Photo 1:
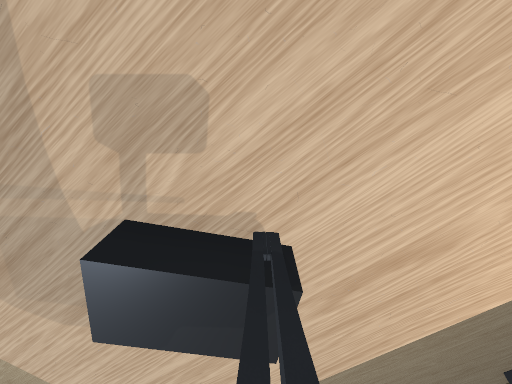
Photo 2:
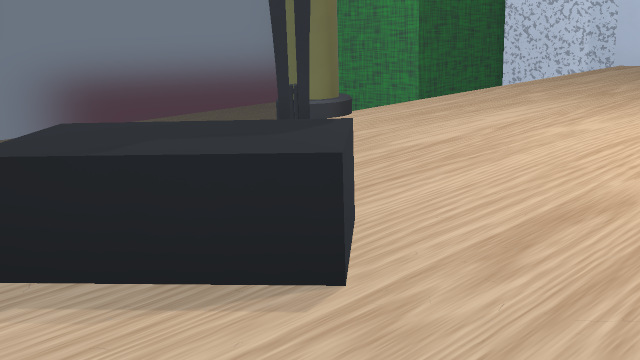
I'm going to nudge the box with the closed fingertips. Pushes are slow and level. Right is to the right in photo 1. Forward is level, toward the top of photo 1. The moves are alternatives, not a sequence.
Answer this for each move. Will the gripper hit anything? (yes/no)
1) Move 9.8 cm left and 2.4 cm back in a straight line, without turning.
yes
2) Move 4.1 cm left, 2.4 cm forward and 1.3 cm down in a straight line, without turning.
no
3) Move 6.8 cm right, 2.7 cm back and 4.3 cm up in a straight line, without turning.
no
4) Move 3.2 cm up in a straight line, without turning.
no
